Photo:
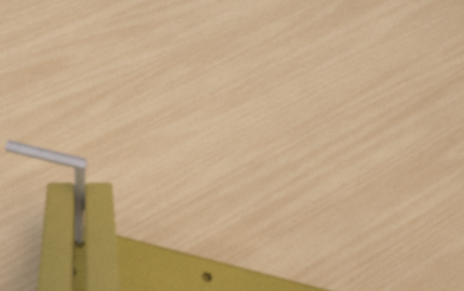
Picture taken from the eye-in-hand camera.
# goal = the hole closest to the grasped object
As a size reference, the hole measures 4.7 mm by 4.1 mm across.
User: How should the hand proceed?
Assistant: It's lined up and straight, so slide it straight in.
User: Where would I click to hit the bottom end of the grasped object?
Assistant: [79, 239]
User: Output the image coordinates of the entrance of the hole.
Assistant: [79, 243]
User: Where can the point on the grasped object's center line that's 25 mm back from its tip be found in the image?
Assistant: [79, 217]
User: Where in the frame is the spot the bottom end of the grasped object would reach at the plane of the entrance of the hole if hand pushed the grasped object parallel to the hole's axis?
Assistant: [79, 243]
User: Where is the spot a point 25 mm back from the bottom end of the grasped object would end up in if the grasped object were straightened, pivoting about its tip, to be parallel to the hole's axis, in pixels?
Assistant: [79, 217]
